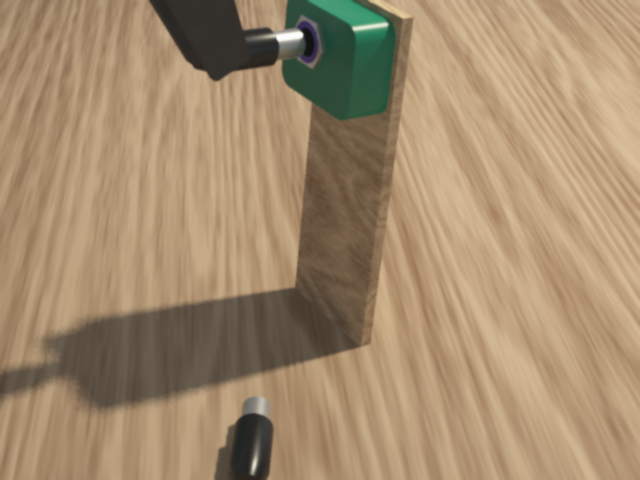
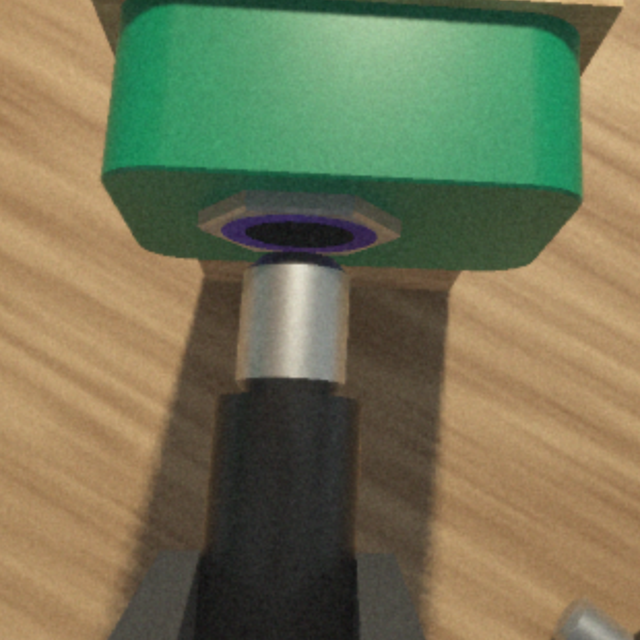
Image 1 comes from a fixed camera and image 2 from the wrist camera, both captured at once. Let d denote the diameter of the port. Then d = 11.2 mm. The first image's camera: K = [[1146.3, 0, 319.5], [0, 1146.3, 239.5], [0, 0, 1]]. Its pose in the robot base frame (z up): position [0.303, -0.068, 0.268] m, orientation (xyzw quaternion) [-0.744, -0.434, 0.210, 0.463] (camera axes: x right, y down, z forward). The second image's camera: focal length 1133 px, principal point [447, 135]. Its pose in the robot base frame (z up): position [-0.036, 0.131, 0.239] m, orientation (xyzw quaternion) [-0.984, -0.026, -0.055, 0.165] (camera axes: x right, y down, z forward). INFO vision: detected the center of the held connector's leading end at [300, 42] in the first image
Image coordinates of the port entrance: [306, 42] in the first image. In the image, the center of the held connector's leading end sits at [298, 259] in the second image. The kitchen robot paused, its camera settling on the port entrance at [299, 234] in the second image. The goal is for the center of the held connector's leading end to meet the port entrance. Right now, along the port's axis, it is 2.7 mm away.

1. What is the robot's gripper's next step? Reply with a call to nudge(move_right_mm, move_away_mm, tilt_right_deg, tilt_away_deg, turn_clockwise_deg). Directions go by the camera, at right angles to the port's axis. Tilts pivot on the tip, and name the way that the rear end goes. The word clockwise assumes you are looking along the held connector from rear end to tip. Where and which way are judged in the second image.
nudge(0.0, 0.2, 0, 0, 0)
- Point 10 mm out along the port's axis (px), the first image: [283, 45]
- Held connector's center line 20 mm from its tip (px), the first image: [254, 48]
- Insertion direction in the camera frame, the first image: [0.83, -0.20, 0.52]
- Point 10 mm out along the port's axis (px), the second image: [293, 332]
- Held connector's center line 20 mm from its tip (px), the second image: [285, 464]
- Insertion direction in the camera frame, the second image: [0.02, -0.95, 0.33]
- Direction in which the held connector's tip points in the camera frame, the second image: [0.02, -0.95, 0.33]
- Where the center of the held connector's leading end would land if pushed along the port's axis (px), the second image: [299, 234]
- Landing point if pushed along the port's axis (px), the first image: [306, 41]
